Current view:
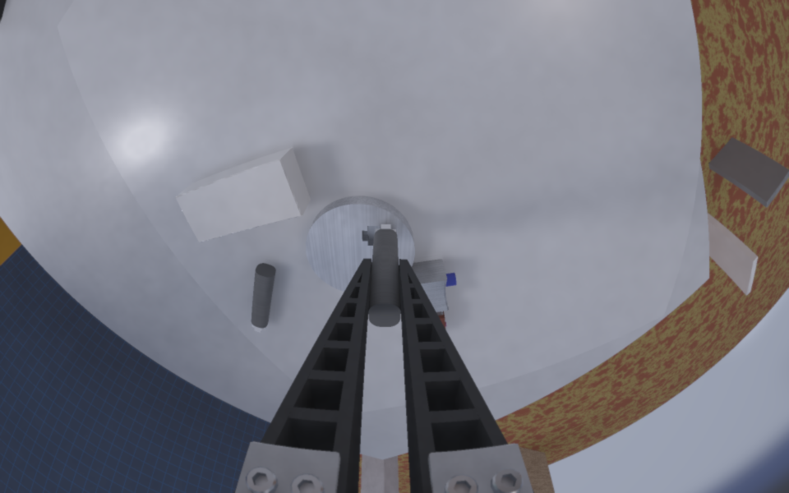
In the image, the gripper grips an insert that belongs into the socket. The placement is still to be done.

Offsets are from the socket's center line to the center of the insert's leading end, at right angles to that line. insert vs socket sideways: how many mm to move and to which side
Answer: 6.8 mm, left

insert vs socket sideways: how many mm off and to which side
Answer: 6.8 mm, right

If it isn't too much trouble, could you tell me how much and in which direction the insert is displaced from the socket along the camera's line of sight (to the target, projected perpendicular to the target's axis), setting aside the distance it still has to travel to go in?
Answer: 3.2 mm toward the camera

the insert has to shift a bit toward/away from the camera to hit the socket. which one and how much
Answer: away, 3.2 mm
